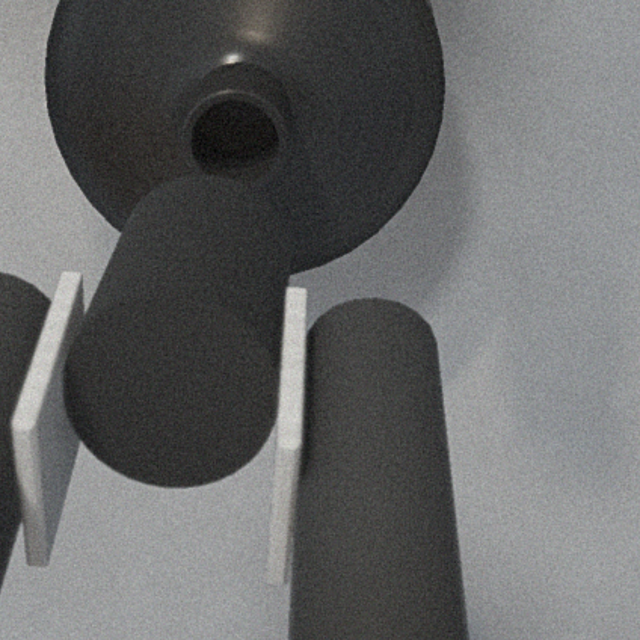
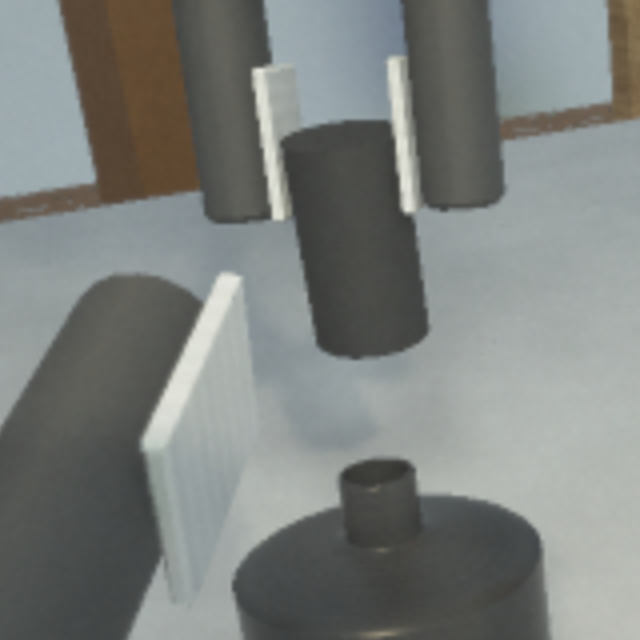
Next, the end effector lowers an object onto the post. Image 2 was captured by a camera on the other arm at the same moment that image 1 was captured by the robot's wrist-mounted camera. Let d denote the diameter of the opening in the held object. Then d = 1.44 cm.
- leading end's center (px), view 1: (205,257)
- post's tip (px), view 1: (235,143)
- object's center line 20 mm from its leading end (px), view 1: (185,336)
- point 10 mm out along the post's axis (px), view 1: (228,176)
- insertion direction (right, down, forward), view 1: [0.05, -0.57, 0.82]
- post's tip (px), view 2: (376,472)
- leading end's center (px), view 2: (373,336)
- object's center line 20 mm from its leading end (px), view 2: (353,212)
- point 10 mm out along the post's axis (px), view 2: (367,413)
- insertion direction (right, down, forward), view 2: [0.08, 0.91, 0.40]
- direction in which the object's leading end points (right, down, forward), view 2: [0.08, 0.87, 0.48]
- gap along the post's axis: 21.1 mm
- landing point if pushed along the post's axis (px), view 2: (390,460)
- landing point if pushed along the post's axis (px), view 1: (221,179)
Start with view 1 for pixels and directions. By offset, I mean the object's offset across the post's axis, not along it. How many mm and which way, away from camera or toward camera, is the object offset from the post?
4.6 mm away from the camera.
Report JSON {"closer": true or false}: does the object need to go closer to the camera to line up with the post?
{"closer": true}
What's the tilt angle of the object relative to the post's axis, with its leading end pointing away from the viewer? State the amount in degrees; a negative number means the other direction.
5.0
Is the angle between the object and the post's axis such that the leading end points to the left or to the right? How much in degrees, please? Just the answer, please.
right, 1.0 deg
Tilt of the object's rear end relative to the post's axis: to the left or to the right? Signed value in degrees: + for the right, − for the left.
-1.0
